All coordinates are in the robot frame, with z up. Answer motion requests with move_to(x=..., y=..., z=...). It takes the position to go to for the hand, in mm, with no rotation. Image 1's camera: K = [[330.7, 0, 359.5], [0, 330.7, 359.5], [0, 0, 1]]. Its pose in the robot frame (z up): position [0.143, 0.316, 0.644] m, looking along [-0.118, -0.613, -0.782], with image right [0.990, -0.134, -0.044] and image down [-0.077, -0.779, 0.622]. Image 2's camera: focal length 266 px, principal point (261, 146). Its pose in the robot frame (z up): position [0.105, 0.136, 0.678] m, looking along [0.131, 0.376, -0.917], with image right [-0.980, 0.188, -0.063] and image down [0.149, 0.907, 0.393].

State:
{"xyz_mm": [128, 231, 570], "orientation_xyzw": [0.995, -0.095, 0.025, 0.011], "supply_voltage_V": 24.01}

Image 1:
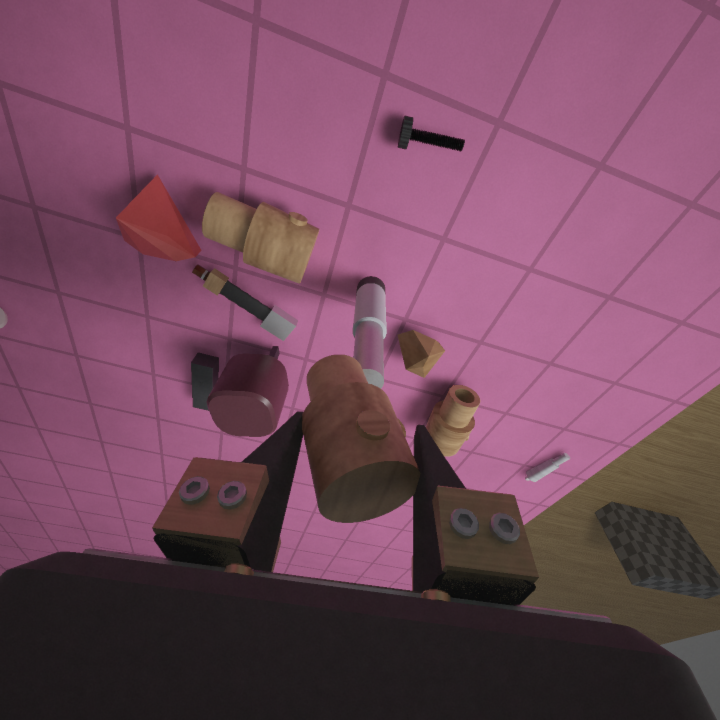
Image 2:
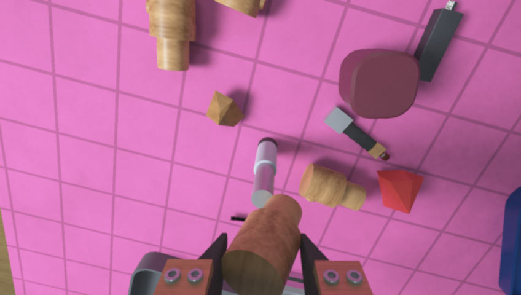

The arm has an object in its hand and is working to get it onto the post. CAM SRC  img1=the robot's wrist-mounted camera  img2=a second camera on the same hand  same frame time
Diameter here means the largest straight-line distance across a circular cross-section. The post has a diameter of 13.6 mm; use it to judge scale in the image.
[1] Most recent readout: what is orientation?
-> [0.995, -0.095, 0.025, 0.011]
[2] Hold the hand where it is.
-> move_to(x=128, y=231, z=570)
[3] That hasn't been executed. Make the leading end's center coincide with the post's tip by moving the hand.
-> move_to(x=140, y=224, z=567)
